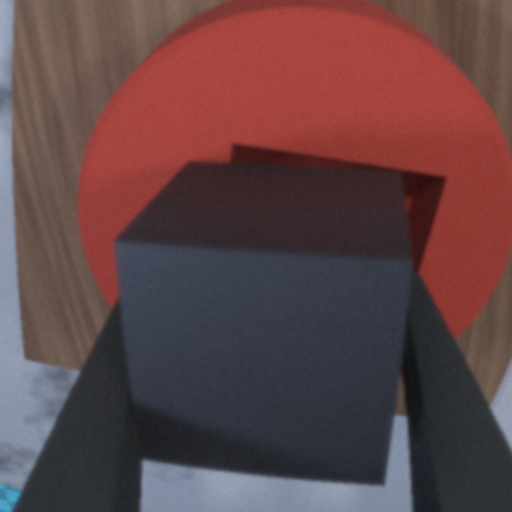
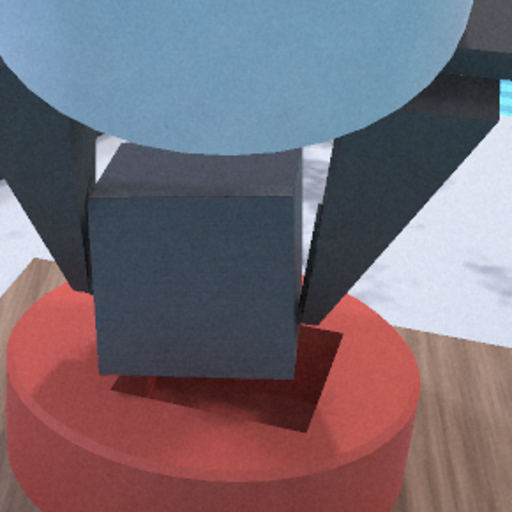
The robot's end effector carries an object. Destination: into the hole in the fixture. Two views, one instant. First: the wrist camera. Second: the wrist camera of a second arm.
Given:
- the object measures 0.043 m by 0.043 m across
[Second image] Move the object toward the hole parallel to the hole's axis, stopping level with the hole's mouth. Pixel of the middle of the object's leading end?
x=203, y=355

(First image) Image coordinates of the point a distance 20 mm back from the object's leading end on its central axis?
x=278, y=309

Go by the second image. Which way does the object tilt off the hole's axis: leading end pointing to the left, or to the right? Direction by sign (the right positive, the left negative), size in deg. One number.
6

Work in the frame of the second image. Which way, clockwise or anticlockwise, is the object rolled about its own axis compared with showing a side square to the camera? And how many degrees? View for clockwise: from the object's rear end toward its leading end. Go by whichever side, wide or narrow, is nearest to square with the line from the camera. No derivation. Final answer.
7 degrees clockwise

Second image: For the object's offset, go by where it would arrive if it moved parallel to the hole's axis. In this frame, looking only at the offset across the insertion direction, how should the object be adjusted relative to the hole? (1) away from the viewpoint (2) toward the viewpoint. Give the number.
2

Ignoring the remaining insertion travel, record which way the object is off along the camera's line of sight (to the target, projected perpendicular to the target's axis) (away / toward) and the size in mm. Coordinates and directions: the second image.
Away, 1 mm

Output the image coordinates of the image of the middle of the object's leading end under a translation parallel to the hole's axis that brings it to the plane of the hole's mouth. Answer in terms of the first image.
x=291, y=251

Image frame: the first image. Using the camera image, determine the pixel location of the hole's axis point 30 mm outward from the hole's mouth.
x=326, y=340

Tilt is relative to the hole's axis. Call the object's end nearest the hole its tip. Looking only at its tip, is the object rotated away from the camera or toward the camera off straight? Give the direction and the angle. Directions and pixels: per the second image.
Toward the camera, 7°

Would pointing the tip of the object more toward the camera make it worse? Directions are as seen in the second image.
Yes

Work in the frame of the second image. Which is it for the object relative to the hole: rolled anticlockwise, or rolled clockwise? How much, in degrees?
9 degrees anticlockwise

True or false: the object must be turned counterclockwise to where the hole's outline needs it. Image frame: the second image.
False

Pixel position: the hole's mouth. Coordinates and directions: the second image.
x=231, y=360

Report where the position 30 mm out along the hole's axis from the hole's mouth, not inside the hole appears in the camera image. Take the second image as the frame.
x=242, y=248

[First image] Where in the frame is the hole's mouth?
x=321, y=253

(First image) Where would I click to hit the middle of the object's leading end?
x=291, y=263

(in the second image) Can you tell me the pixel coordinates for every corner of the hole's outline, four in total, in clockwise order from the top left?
x=167, y=299, x=344, y=333, x=306, y=433, x=110, y=389

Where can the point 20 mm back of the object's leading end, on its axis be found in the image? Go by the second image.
x=202, y=258

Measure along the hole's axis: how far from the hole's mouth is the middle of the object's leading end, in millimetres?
5 mm

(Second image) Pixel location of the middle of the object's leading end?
x=205, y=337

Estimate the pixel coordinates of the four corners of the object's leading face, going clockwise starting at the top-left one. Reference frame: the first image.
x=188, y=160, x=401, y=170, x=385, y=355, x=196, y=340
